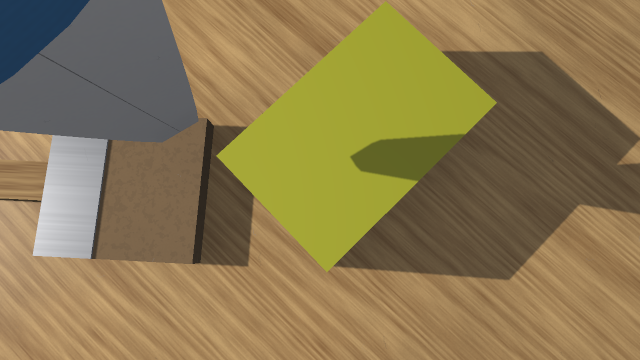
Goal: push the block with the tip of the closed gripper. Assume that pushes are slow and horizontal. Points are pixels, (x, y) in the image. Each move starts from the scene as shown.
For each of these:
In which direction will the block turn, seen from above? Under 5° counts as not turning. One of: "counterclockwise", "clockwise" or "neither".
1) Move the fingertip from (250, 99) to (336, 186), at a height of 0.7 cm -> counterclockwise
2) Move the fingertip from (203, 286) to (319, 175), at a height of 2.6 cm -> neither
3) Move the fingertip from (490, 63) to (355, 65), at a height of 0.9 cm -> counterclockwise
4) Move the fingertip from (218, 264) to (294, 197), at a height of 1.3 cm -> neither
